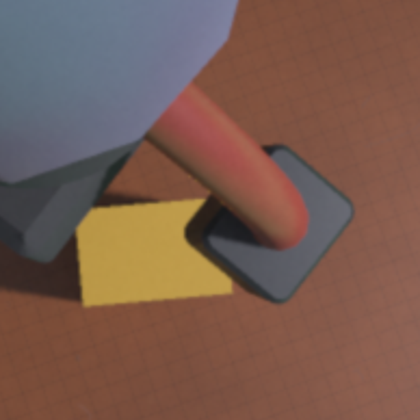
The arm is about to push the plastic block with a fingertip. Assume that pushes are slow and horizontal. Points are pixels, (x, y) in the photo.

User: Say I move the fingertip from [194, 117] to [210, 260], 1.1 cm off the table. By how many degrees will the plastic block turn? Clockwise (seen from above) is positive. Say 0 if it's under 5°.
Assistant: 41
